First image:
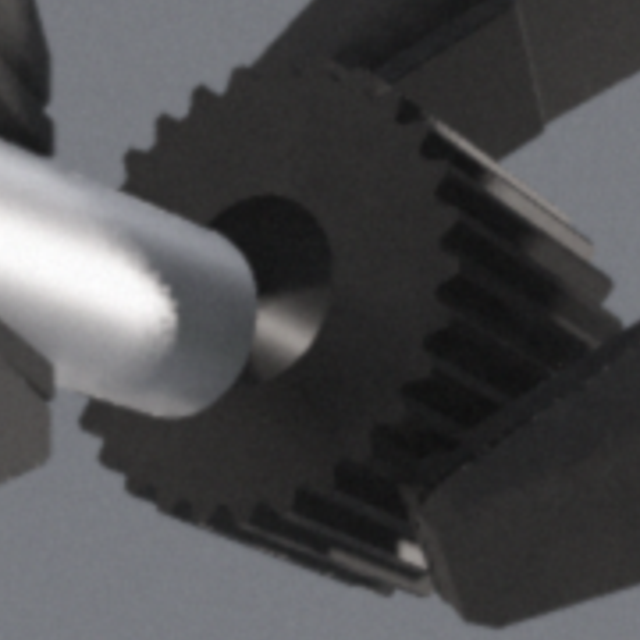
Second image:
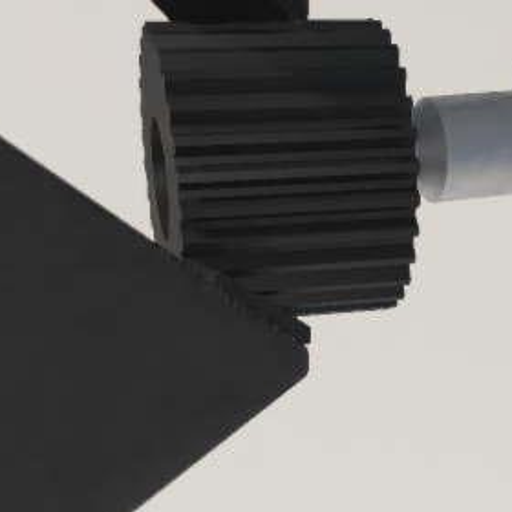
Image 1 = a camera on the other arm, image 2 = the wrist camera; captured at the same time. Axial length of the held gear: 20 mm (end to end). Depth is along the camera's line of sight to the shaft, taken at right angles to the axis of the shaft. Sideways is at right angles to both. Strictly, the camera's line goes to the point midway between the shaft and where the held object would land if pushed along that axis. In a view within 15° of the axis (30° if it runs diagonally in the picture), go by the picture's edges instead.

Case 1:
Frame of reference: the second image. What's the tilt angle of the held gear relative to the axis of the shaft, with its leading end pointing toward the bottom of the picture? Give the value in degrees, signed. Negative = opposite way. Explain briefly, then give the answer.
Leading end at [378, 168]
20 mm back along its center line: [163, 178]
If it were straight, that would be at [167, 188]
The difference has a component of 10.2 px toward the top of the picture
At about 11.67 px/mm, that's 10.2 / 11.67 = 0.9 mm
Its rear end leans asin(0.9 / 20) = 3° that way, so its leading end points toward the bottom of the picture
Answer: +3
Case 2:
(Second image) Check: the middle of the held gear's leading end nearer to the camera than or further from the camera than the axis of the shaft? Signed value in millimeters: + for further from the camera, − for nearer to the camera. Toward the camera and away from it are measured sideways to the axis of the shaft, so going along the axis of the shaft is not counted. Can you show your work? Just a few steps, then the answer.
The second image: leading end at [378, 168], shaft at [408, 152]
The first image: leading end at [250, 290], shaft at [200, 331]
Let g be the gap along the axis, d the offset away from the second image's camera, and s the offset downward in the second image
s ≈ 1.2 mm
In the second image it looks 3.0 mm out along the axis: 0.94 g + 0.35 d = 3.0
In the first image it looks -3.0 mm across the axis (down is positive): 0.99 d - 0.13 s = -3.0
Solving: g = 4.3 mm, d = -2.9 mm
Answer: -2.9
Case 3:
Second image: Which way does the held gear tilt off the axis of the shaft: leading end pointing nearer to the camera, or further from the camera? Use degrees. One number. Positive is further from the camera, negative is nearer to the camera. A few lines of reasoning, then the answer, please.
If it were straight, the held gear would be seen about 71° from end-on
It's seen about 74° from end-on
Its rear end leans 74 - 71 = 3° further from the camera, so its leading end points nearer to the camera
Answer: -3
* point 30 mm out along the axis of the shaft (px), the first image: [466, 430]
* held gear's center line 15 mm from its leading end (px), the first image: [388, 365]
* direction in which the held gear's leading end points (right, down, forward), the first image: [-0.54, -0.08, -0.84]
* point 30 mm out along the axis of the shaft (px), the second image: [94, 181]
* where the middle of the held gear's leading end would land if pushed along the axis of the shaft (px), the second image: [420, 164]
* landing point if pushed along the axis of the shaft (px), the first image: [207, 272]
